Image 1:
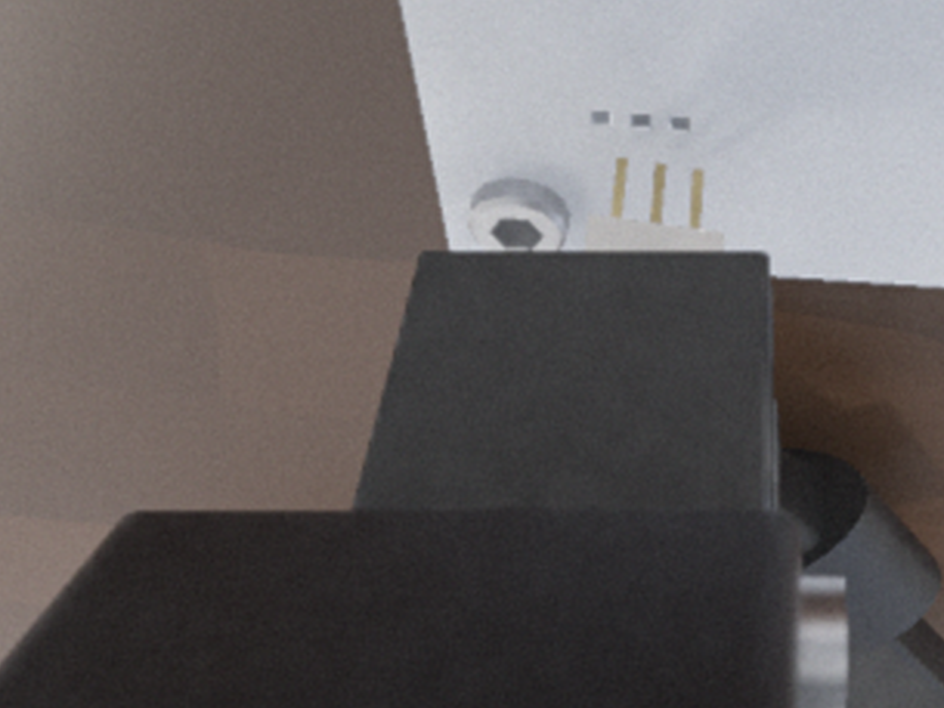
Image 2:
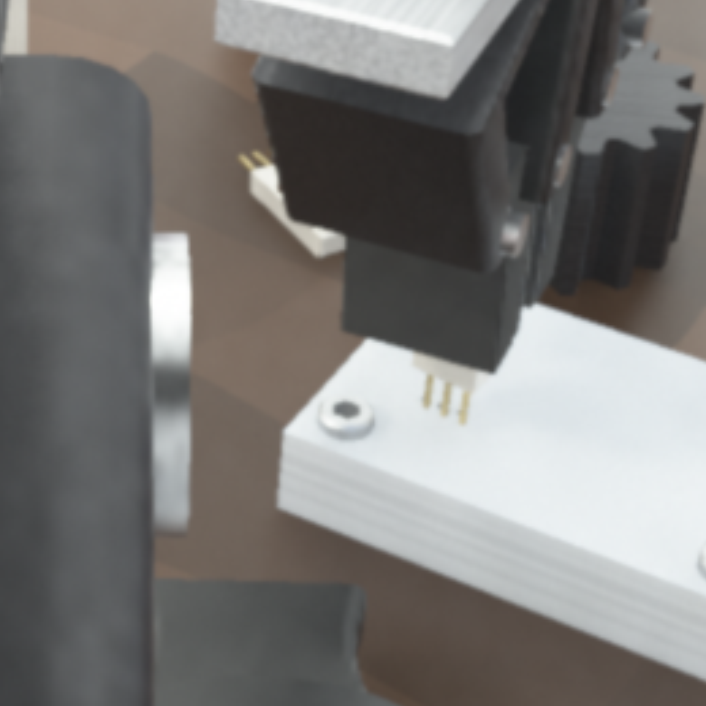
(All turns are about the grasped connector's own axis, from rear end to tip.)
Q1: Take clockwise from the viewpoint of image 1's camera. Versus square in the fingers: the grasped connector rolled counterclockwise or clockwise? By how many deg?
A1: 12° clockwise
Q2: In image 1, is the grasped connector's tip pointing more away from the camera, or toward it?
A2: Away
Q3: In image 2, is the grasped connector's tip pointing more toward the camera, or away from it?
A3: Away
